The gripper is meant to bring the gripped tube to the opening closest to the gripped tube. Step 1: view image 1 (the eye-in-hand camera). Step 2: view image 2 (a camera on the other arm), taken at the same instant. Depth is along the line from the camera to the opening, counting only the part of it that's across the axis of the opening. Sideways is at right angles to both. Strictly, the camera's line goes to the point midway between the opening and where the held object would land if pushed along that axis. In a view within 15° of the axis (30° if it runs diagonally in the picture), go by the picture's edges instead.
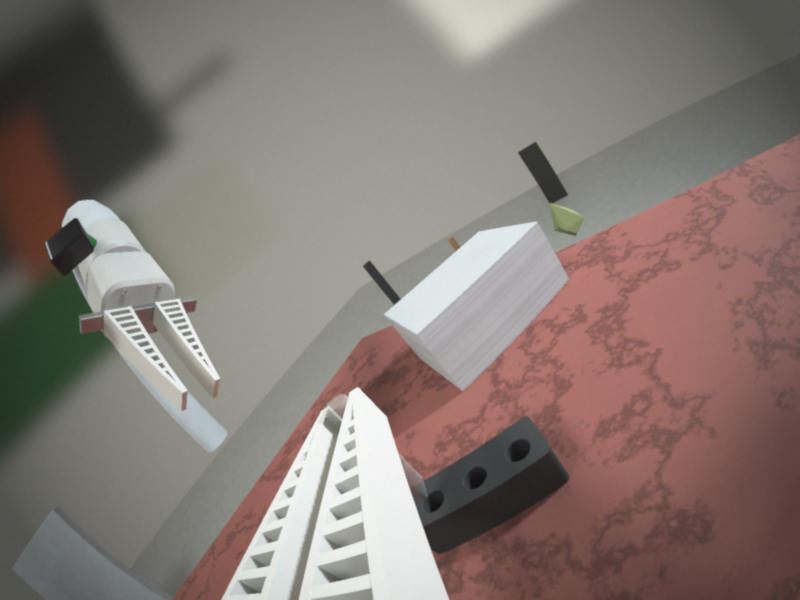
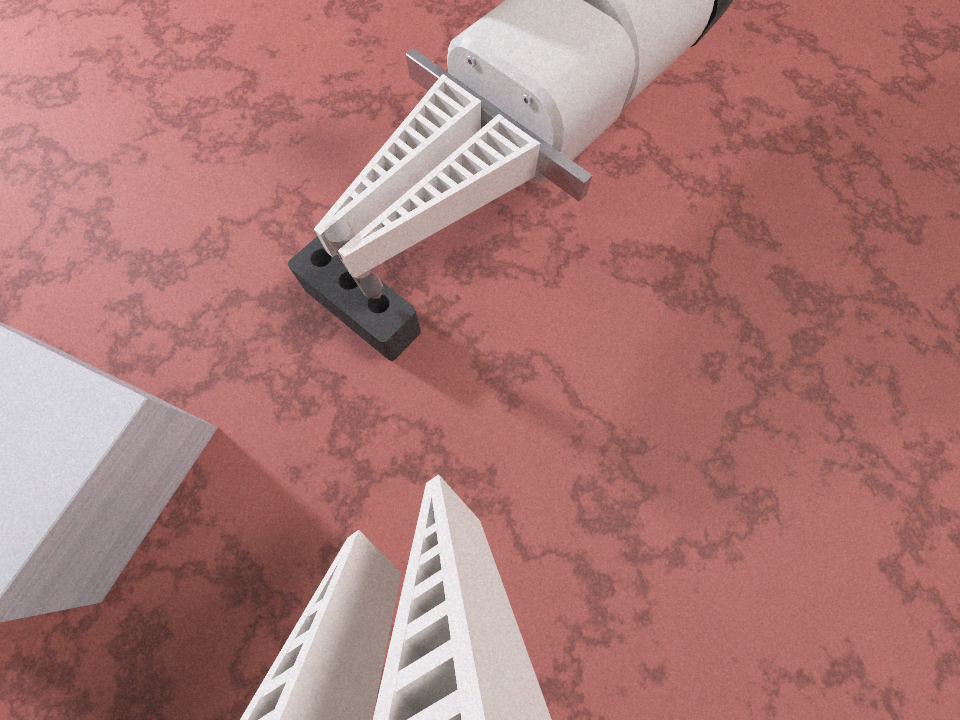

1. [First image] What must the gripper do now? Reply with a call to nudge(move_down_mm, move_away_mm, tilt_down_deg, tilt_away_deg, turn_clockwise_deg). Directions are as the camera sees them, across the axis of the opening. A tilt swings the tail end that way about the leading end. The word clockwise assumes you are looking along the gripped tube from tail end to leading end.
nudge(-0.6, 0.9, 4, -3, 0)
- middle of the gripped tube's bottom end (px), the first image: (424, 497)
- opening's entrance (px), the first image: (432, 501)
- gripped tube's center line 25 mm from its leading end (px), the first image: (392, 465)
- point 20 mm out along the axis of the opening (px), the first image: (407, 481)
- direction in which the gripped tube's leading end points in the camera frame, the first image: [0.58, 0.80, 0.18]
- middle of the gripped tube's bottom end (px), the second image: (377, 296)
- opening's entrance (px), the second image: (378, 303)
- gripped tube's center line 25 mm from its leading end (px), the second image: (364, 274)
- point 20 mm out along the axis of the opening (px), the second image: (371, 285)
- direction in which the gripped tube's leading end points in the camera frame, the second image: [0.06, 0.31, 0.95]
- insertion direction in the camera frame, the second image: [-0.03, 0.35, 0.94]
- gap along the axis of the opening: 6.7 mm
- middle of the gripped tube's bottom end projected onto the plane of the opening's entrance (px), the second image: (380, 302)
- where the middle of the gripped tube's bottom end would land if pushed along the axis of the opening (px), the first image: (432, 503)
